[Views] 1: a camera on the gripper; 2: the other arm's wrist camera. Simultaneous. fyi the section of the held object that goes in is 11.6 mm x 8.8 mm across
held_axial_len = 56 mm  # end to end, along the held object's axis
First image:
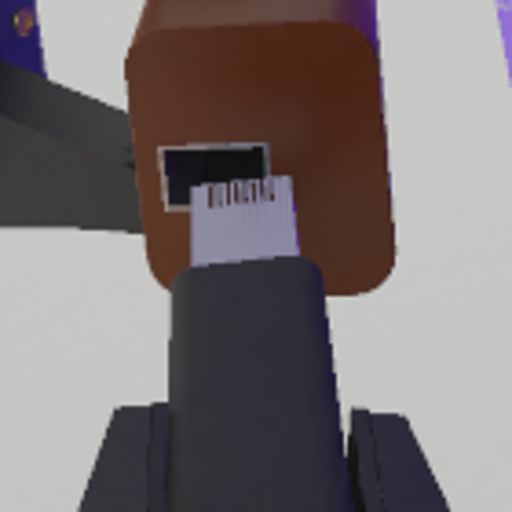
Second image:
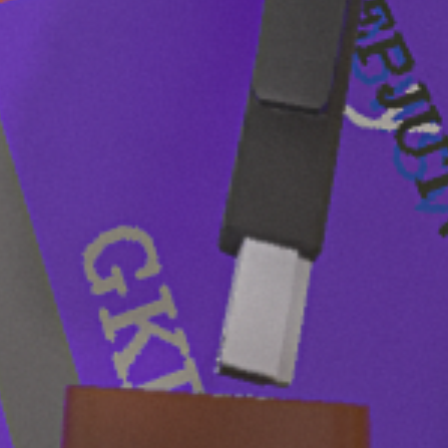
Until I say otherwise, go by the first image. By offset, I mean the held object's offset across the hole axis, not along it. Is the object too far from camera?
Yes
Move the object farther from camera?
No
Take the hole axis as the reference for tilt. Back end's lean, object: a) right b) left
a
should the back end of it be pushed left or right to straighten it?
left
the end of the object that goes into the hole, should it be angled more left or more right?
right
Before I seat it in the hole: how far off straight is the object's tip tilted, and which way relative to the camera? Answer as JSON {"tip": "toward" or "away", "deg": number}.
{"tip": "toward", "deg": 9}
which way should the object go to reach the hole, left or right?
left
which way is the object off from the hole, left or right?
right
